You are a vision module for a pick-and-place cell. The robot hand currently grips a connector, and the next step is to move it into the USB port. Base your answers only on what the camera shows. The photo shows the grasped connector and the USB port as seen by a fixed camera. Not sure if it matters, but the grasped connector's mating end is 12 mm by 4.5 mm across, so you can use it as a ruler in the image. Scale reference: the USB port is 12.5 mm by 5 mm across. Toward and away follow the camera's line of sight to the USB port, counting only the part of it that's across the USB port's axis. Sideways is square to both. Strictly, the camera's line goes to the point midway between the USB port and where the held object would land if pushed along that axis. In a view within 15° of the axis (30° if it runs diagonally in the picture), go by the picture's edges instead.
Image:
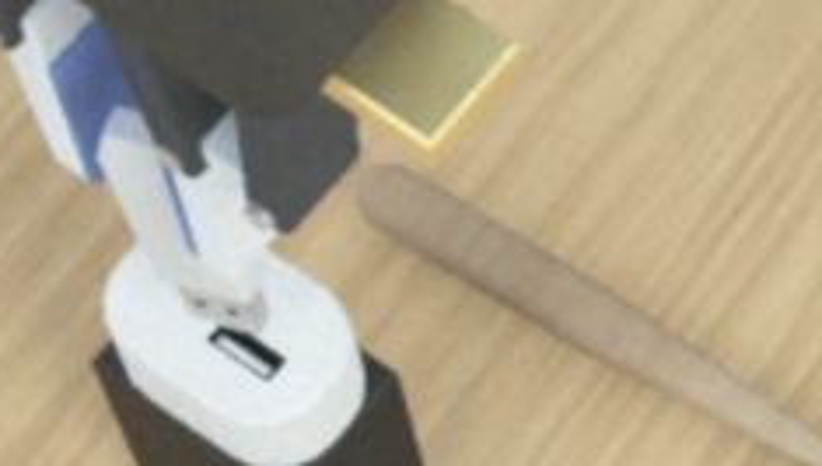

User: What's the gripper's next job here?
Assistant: Swing the connector's upper end 3 deg to the right and 5 deg toward the viewer, pivoting on its tip. Twist it 17 deg clockwise, as seen from its upper end. Move the connector 1.5 mm toward the viewer. Then guide it straight in.

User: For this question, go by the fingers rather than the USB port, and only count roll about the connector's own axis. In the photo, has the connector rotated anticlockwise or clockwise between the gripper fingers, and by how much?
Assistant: It has rotated 17° anticlockwise between the fingers.

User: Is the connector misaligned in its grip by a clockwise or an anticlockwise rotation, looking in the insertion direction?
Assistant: Anticlockwise

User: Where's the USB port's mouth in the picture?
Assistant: x=246, y=349

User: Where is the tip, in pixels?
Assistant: x=231, y=314

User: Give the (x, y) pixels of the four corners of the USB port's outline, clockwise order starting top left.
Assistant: x=225, y=316, x=288, y=359, x=268, y=383, x=204, y=339

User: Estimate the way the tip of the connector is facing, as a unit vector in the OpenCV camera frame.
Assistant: [0.05, 0.39, 0.92]

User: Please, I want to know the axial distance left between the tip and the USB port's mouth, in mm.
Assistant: 9.7 mm

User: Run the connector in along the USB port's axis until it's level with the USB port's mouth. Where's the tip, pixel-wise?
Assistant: x=241, y=342

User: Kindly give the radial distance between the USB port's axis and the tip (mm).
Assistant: 1.5 mm
